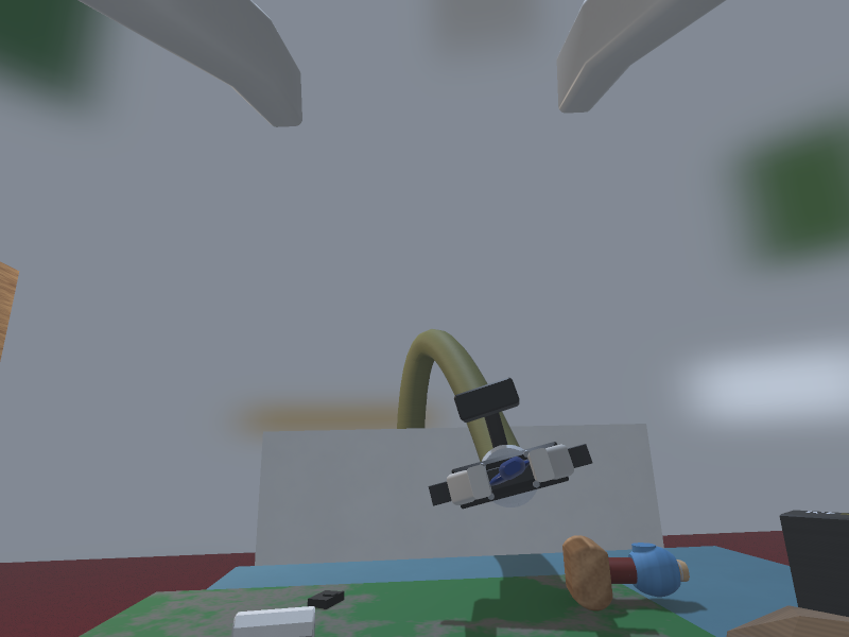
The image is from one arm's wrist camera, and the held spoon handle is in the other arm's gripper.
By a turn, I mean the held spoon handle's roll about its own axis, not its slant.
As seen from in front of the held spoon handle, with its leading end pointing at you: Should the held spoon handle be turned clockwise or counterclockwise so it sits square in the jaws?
Clockwise

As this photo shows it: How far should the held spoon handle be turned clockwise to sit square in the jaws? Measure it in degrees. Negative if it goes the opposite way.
14.0

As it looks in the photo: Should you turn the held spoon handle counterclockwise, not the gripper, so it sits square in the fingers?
No

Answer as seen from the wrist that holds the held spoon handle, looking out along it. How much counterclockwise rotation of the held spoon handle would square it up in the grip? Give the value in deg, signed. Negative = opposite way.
14.0
